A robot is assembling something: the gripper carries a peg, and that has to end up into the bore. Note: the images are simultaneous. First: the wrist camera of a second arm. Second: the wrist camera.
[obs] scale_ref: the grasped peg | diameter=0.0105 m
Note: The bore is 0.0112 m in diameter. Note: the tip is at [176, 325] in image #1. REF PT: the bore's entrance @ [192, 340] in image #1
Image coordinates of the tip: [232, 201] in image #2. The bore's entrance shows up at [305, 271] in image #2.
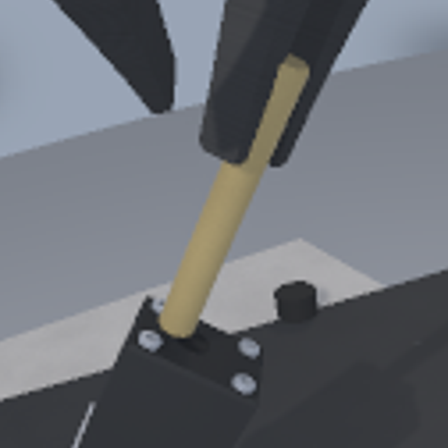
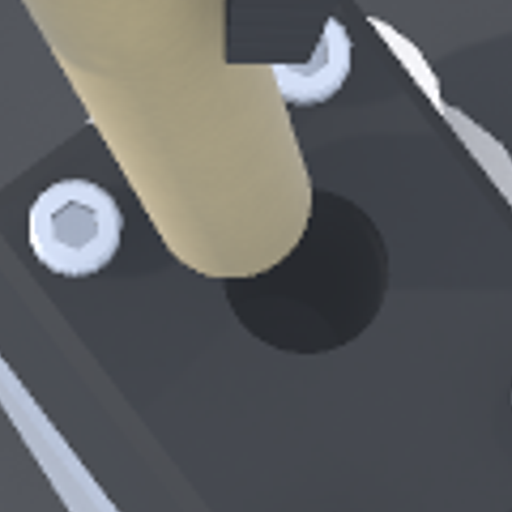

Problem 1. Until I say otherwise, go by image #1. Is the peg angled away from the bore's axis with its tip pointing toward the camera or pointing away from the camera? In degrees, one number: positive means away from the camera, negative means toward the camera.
+7
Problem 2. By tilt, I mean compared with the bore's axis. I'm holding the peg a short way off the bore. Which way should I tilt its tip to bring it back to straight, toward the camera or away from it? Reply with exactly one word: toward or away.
toward
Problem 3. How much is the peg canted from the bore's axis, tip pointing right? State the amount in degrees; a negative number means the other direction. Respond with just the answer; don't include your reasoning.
+4
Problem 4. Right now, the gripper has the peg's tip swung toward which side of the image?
Right
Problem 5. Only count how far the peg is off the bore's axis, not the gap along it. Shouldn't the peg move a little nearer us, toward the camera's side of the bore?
No
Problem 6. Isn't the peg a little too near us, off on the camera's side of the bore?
Yes
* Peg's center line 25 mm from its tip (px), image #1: [205, 255]
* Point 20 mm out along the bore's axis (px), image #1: [222, 285]
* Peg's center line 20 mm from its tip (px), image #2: [201, 132]
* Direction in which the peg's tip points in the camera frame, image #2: [0.13, 0.05, 0.99]
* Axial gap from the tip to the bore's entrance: 3.0 mm
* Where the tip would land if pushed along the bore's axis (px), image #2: [230, 211]
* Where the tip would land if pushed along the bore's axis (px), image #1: [171, 333]
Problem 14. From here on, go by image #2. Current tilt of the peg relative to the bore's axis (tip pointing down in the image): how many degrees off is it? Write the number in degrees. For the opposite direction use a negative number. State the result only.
0
